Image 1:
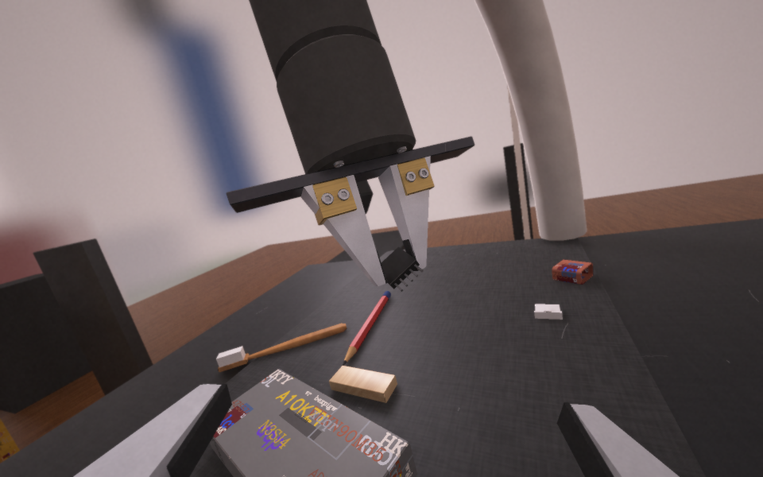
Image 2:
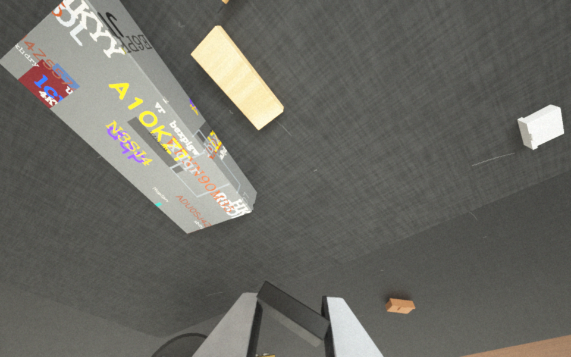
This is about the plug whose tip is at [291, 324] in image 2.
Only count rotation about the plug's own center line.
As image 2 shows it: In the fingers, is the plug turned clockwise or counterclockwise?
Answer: clockwise

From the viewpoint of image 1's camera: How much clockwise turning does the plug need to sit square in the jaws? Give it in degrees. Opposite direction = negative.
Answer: +27

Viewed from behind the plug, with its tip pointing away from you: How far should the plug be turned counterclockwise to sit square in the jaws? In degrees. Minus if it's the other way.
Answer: +27
